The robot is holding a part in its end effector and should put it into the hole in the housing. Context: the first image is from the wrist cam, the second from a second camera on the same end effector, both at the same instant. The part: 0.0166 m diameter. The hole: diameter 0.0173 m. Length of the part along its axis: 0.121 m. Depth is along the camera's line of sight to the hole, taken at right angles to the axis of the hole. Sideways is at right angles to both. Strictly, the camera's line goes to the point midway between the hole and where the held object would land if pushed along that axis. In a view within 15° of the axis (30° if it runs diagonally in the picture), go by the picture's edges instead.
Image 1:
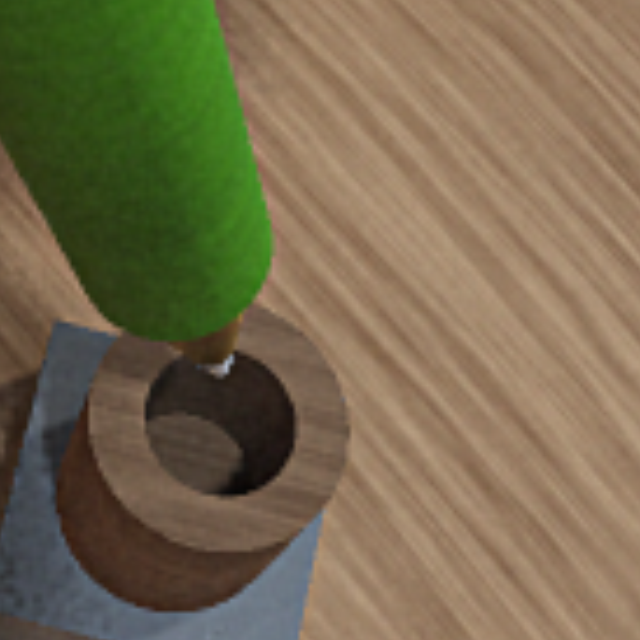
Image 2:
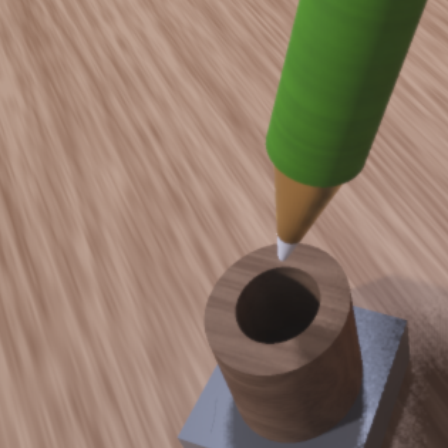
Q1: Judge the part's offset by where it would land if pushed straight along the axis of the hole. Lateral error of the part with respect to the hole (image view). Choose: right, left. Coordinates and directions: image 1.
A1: Left
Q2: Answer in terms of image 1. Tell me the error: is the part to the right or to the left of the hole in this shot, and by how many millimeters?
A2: To the left, 4 millimeters
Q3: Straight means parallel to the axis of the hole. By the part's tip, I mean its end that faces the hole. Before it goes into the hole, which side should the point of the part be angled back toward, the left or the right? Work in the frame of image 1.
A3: It should be angled back toward the left.
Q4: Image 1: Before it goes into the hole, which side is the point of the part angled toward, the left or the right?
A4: It's angled toward the right.
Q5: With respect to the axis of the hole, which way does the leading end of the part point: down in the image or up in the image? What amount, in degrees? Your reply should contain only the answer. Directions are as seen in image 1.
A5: 1 deg up
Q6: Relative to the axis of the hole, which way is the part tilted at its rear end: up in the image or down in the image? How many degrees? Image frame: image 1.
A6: 1 deg down
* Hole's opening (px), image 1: [220, 421]
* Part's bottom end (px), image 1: [220, 368]
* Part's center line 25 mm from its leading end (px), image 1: [185, 276]
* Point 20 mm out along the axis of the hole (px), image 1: [262, 355]
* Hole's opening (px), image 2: [278, 303]
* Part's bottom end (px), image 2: [282, 257]
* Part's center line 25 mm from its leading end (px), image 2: [309, 172]
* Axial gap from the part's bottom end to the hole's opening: 16 mm
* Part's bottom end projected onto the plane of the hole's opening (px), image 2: [295, 303]
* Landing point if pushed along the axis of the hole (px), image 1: [189, 420]
